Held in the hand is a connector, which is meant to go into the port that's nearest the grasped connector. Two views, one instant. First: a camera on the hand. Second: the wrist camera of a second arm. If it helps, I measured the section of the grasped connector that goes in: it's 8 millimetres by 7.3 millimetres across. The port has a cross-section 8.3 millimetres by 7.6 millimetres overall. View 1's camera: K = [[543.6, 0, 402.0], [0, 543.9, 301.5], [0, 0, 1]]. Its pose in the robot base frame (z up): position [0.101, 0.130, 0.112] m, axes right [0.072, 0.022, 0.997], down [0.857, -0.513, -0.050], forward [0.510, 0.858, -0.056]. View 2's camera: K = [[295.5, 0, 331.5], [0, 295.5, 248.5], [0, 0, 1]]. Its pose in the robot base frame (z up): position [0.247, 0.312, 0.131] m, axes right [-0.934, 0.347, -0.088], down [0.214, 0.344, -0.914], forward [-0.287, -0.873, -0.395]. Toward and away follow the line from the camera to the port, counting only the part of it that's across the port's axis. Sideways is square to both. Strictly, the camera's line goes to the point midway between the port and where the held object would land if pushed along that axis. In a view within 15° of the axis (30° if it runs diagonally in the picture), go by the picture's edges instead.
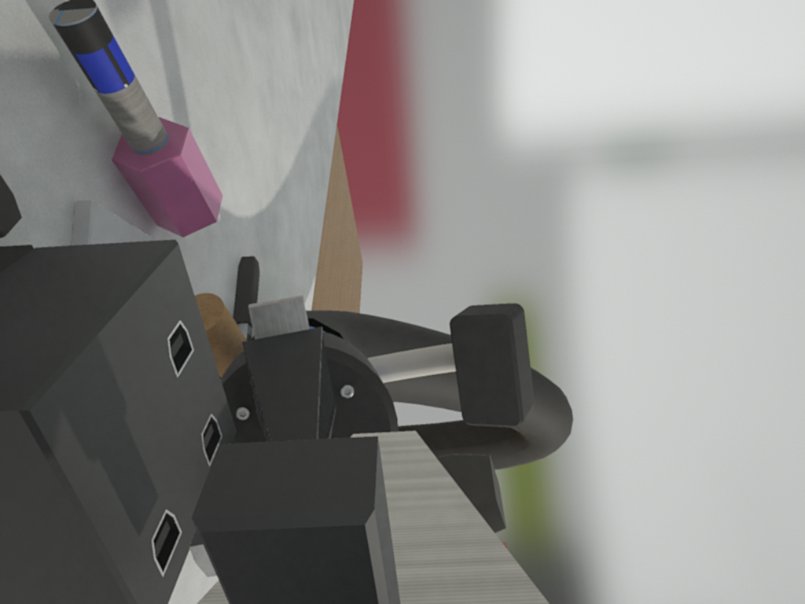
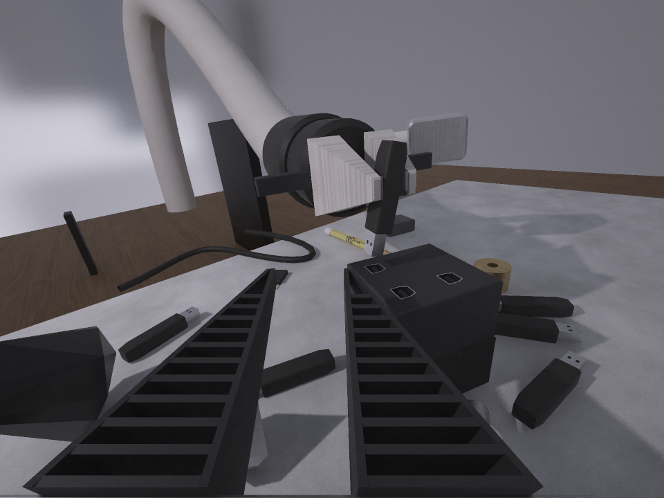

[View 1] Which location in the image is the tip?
(203, 544)
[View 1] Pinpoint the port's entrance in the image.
(165, 539)
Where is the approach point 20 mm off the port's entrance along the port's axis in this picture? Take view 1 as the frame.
(273, 536)
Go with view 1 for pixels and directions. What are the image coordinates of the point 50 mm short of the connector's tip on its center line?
(476, 494)
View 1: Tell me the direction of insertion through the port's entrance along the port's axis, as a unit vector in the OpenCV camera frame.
[-1.00, 0.05, 0.06]
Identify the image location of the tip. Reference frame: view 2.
(373, 253)
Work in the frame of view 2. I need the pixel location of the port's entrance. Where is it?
(375, 268)
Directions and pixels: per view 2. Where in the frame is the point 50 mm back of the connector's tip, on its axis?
(392, 149)
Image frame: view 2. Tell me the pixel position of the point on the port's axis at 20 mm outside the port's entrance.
(374, 231)
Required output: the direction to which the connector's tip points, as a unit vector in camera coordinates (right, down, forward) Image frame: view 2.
[-0.13, 0.94, 0.32]
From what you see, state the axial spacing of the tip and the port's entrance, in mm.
7.6 mm
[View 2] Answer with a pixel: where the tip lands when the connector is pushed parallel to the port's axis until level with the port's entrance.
(374, 267)
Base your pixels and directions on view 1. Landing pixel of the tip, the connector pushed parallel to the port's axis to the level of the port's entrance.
(162, 545)
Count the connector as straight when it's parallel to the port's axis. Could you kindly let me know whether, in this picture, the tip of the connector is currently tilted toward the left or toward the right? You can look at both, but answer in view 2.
The tip is tilted toward the left.
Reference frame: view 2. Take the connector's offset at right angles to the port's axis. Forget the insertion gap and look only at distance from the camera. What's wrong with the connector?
Too far from the camera.
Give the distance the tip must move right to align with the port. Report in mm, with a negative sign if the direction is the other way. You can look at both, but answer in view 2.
0.6
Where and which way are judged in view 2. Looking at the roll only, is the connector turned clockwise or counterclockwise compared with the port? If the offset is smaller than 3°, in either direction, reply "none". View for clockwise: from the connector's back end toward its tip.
none
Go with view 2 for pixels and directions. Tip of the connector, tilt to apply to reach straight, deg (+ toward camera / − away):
-6°
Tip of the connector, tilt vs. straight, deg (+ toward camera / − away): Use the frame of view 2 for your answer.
6°
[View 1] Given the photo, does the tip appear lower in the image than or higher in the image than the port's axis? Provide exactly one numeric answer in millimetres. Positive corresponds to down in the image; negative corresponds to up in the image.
1.1
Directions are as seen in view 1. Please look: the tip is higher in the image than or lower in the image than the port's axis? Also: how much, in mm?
lower, 1.1 mm
